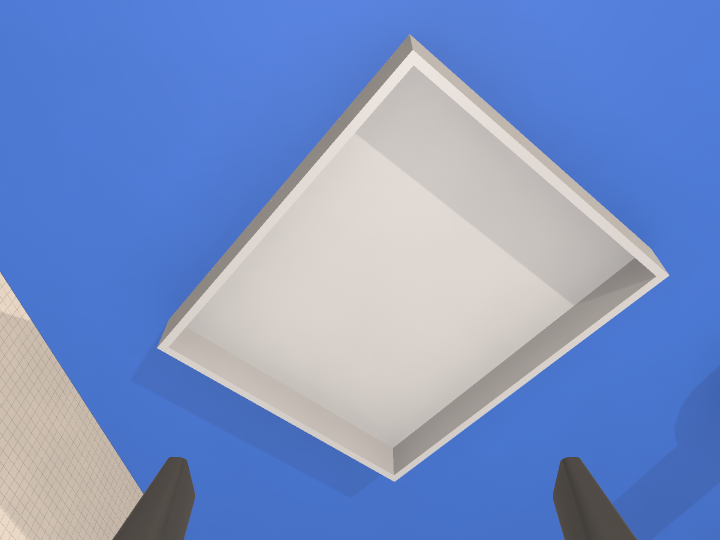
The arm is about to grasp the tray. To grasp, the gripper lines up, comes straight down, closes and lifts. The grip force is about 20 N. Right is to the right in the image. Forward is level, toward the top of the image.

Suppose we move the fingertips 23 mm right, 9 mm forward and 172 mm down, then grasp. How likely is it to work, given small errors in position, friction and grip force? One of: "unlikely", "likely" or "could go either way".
unlikely
